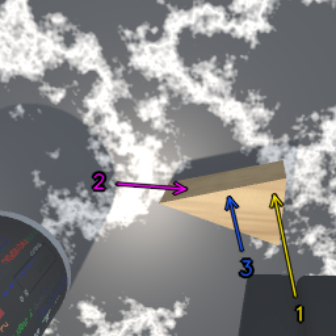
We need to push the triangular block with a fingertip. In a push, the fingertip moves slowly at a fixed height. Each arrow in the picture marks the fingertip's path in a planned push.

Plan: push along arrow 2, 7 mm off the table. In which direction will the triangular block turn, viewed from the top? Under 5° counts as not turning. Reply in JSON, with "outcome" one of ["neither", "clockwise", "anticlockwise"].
{"outcome": "neither"}
